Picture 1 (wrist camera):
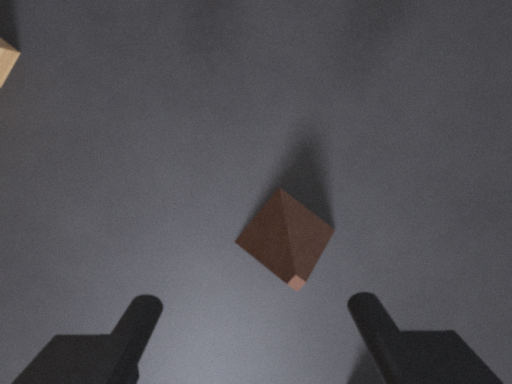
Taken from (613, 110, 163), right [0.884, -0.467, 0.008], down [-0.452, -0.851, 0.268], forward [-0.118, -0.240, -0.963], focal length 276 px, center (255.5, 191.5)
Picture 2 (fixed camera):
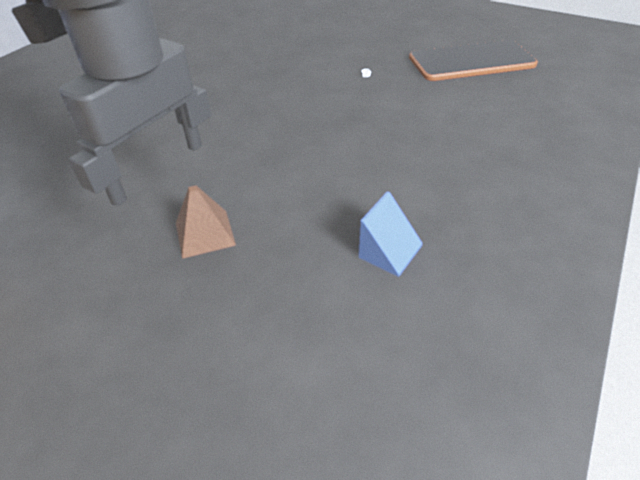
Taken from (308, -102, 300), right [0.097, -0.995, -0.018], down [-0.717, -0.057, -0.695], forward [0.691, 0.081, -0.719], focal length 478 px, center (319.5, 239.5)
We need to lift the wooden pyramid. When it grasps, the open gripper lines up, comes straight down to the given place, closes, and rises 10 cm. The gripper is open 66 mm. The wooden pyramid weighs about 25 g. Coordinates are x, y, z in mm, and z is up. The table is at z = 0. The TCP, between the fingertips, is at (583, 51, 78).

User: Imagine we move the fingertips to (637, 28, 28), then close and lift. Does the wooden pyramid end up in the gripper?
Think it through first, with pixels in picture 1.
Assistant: Open fingertips: (302, 234) and (426, 233)
Their height above the table: 28 mm
Way in: a finger hits the wooden pyramid at (292, 258).
Answer: No

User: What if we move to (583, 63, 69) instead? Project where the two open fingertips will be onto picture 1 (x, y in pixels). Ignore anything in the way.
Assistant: (153, 266) and (327, 265)

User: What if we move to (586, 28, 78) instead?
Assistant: (204, 347) and (377, 345)
